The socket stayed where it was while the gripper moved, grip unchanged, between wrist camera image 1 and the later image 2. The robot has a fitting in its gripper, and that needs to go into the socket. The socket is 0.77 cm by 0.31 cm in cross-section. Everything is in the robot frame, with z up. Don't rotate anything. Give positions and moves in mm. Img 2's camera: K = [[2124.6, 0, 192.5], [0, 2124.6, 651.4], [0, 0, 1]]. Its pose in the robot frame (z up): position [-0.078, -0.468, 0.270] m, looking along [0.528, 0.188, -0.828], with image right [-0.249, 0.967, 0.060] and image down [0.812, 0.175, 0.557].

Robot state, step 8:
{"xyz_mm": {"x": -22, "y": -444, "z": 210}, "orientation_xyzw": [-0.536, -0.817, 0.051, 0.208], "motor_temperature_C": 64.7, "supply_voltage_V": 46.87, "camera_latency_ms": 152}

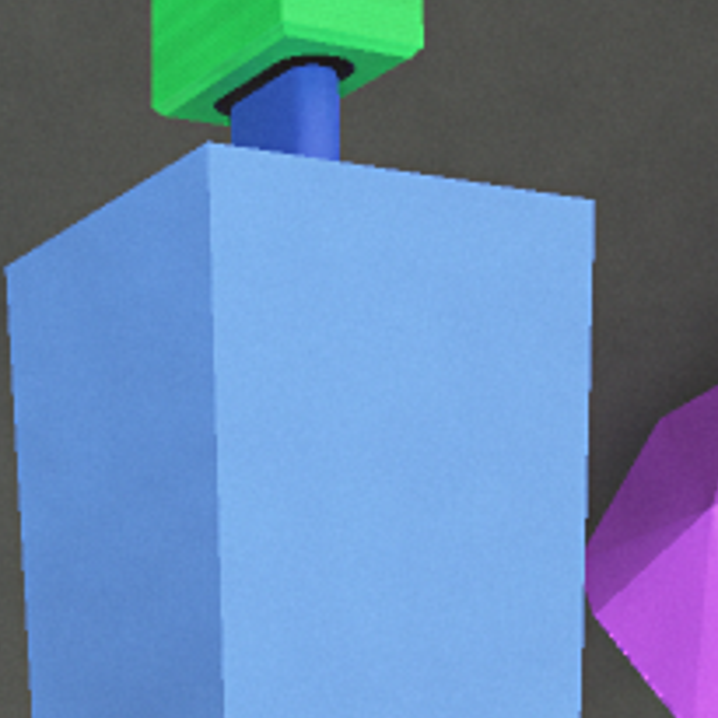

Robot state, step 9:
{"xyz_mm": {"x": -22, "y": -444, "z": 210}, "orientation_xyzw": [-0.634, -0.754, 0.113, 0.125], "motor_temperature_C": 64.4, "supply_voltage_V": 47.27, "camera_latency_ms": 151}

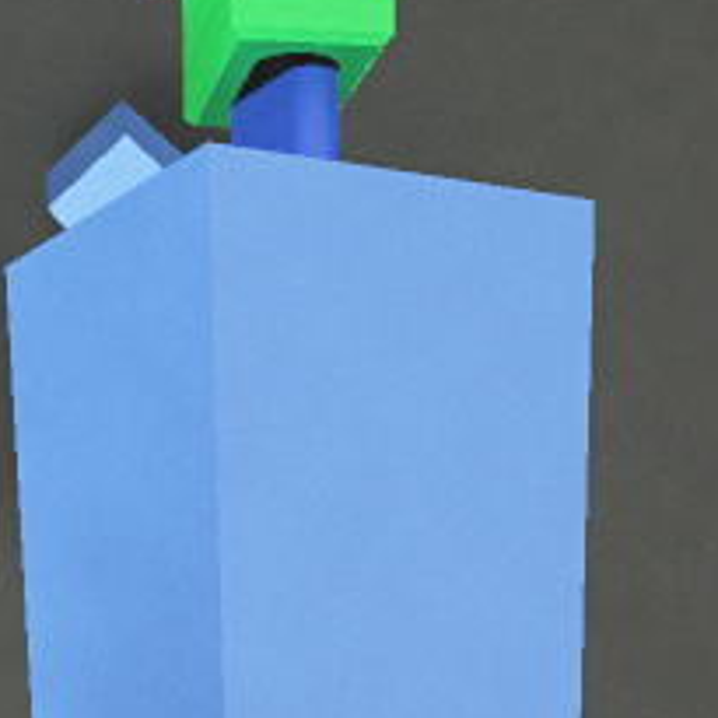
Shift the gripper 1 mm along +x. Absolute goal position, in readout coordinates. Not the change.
{"x": -21, "y": -444, "z": 210}
